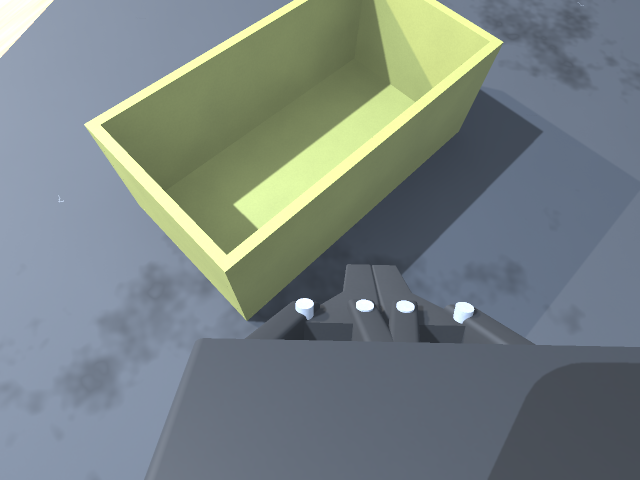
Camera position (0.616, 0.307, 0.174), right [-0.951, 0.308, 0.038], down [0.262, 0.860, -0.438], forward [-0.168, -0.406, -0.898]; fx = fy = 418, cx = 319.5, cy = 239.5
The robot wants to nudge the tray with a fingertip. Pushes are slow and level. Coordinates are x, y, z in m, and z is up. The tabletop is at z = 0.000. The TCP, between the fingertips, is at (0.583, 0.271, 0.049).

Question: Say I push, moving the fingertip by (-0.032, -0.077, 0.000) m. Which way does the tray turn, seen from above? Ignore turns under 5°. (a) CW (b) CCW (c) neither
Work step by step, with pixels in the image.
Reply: The push goes from (369, 286) to (374, 92).
In the image, it goes mostly up.
The center of mass is at (310, 137). Projected to the push's height, it's at (311, 92).
The push's line passes right of the center of mass.
Pushing up, right of the center of mass, turns it counterclockwise.
Answer: b

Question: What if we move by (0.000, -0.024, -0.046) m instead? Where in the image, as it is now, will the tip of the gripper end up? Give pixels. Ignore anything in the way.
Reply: (334, 271)

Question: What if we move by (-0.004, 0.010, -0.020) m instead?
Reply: (381, 328)
